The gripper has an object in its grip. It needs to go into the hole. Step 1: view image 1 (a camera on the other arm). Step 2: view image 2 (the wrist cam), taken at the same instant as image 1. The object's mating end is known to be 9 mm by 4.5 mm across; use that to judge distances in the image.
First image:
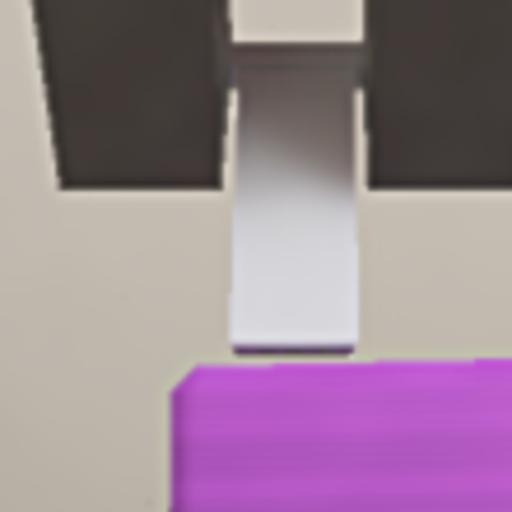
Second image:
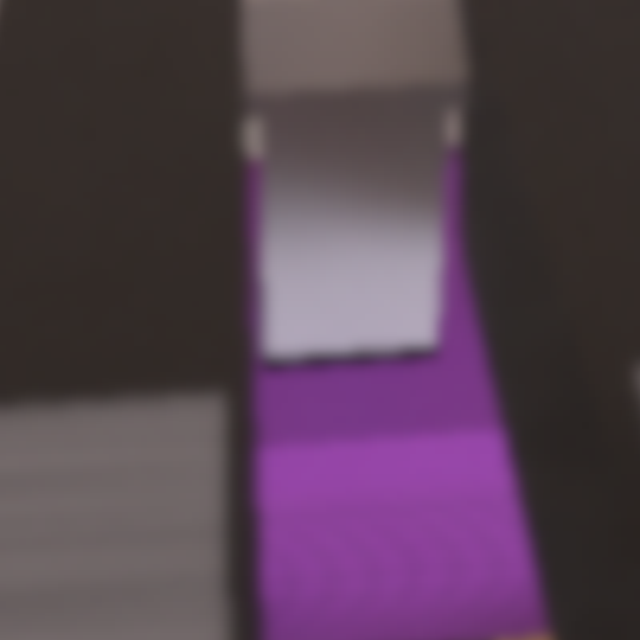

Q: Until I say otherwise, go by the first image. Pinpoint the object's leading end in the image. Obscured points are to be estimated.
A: [294, 351]
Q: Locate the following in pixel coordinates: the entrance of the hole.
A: [294, 364]
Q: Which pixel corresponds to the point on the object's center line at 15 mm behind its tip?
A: [296, 153]
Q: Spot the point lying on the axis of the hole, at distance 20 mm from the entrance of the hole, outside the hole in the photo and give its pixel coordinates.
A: [292, 91]
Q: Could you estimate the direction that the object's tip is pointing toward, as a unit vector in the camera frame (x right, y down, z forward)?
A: [0.02, 0.91, -0.40]
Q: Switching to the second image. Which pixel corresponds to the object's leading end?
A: [347, 310]
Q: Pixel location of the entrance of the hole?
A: [347, 313]
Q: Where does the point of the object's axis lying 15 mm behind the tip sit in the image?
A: [350, 142]
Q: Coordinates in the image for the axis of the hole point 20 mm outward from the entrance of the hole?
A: [351, 153]
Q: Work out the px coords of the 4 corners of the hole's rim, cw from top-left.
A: [258, 269], [428, 257], [438, 358], [262, 371]
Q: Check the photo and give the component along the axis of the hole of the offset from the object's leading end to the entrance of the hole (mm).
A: 1
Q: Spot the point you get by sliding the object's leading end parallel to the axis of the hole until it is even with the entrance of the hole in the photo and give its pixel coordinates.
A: [347, 316]
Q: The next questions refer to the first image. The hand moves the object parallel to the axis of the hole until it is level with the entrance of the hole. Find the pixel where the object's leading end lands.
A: [294, 364]
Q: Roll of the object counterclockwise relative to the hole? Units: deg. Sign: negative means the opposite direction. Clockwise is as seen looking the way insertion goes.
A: 0
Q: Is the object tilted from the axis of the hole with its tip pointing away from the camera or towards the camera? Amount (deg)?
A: 9 degrees towards
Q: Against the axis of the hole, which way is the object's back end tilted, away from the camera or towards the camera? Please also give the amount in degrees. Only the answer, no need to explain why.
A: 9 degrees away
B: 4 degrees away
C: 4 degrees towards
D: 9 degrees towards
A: A
